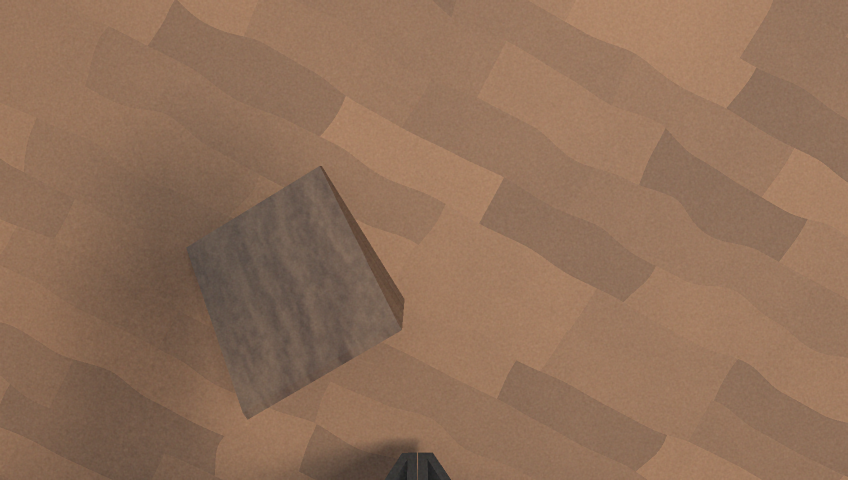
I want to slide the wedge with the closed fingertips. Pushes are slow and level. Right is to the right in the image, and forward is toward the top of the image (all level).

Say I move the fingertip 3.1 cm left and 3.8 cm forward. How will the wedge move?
It slides, and turns clockwise by about 30° (seen from above).

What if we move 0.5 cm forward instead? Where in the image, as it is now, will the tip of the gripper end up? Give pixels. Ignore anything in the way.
(417, 457)

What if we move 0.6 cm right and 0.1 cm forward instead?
(440, 470)

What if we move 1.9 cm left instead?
(347, 475)
